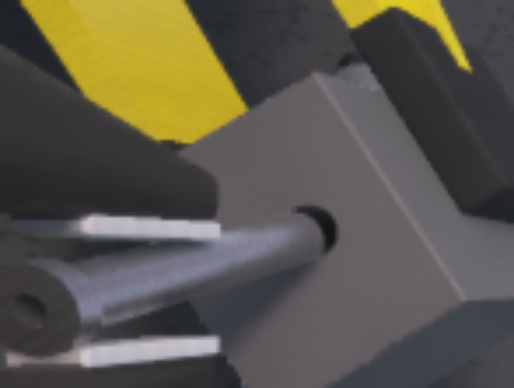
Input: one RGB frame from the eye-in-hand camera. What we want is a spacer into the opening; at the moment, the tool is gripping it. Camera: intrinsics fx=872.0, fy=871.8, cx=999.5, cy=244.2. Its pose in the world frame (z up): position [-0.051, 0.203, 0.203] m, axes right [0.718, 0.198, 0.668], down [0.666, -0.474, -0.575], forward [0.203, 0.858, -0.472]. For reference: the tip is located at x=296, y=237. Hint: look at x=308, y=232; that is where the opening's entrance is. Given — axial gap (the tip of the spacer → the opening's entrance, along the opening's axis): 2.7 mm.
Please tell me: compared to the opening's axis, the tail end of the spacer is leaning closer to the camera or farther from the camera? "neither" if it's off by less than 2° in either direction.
Farther
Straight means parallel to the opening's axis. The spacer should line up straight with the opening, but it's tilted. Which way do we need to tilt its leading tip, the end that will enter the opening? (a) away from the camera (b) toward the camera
a
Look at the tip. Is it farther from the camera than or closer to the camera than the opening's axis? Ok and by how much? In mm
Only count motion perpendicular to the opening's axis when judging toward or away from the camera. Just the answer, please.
0.5 mm closer
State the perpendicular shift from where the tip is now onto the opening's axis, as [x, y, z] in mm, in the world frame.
[-0.8, 0.3, 0.1]
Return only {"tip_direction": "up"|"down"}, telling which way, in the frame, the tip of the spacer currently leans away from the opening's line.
{"tip_direction": "up"}
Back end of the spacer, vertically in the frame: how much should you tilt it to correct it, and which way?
14.6°, up
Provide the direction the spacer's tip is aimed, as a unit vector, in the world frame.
[0.04, 0.94, -0.35]
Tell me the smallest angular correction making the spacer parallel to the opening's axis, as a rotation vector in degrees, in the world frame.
[-13, -2, -7]
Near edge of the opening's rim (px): x=338, y=234
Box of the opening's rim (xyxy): [278, 205, 337, 260]
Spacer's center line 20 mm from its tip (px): x=145, y=278
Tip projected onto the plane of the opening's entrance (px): x=311, y=238
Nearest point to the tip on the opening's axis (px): x=293, y=231
